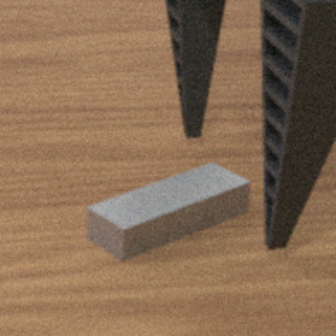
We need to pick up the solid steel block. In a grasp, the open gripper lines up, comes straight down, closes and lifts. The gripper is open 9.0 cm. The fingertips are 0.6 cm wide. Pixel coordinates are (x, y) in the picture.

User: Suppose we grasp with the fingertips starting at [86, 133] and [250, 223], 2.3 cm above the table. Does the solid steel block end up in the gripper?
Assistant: No
